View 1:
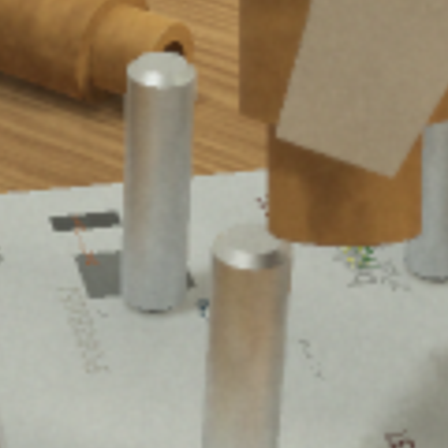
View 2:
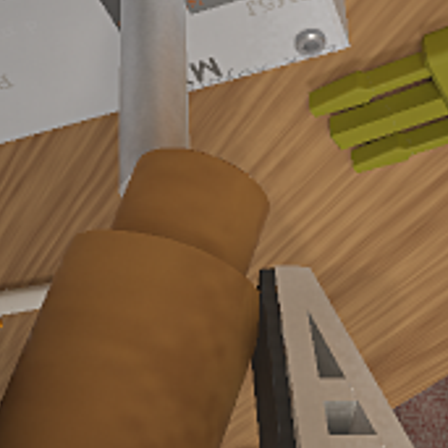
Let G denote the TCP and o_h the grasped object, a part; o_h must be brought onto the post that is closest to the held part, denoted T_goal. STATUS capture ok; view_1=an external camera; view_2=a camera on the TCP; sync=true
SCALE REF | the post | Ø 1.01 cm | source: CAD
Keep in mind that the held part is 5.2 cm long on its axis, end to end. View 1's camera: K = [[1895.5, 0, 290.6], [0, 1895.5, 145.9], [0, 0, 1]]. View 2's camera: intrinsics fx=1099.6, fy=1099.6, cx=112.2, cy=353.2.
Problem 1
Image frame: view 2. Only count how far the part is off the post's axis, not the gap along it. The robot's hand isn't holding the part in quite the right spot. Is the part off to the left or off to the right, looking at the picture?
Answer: It's off to the right.
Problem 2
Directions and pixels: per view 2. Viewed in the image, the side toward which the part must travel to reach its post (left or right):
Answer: Left
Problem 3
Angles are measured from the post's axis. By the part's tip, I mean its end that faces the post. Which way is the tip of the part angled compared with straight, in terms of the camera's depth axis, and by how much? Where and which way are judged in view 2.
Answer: Toward the camera, 5°
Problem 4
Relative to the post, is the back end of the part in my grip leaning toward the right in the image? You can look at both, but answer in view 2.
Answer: No
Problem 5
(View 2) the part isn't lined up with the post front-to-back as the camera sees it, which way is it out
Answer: forward, toward the camera
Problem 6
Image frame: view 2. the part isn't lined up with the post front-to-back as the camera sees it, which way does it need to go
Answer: back, away from the camera
